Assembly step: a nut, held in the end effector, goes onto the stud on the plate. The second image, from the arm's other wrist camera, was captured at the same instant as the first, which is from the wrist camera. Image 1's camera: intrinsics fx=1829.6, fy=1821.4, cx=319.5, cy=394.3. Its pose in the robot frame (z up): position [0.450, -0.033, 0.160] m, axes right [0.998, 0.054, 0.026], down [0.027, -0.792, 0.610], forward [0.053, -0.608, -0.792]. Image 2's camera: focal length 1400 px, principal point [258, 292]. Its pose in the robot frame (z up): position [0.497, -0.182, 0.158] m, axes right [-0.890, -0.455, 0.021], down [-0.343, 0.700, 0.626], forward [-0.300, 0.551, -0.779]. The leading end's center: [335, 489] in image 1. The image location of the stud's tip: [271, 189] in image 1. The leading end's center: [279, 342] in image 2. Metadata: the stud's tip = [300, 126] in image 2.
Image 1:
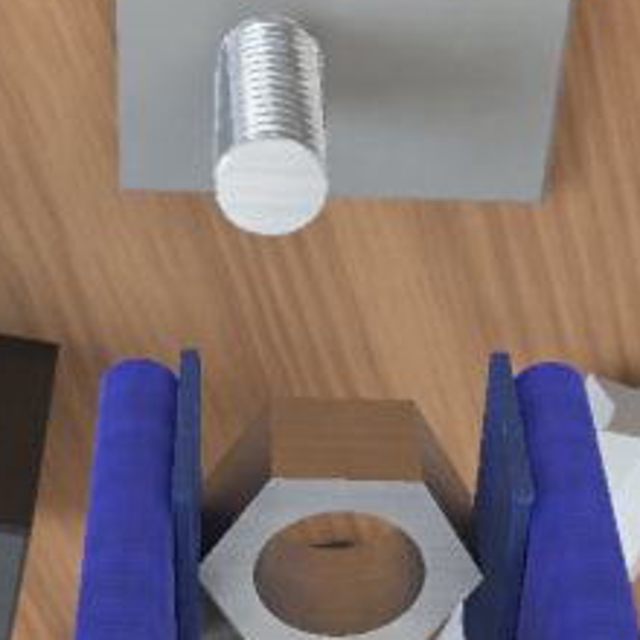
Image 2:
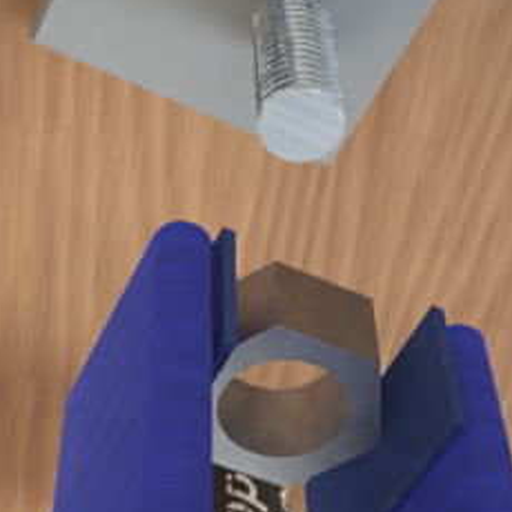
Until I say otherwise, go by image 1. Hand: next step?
Move the nut 4.1 mm left and 0.5 mm closer to the camera. Then push it straight on.
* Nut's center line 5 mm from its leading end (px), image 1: [337, 538]
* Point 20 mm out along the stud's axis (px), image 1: [272, 327]
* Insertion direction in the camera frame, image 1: [-0.03, -0.61, 0.79]
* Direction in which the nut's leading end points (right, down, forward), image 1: [-0.03, -0.61, 0.79]
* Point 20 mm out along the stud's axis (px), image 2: [309, 235]
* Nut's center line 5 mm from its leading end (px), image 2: [281, 381]
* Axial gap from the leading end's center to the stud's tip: 38.4 mm
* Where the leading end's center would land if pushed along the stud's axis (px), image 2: [268, 110]
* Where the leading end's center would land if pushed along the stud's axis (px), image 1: [320, 192]
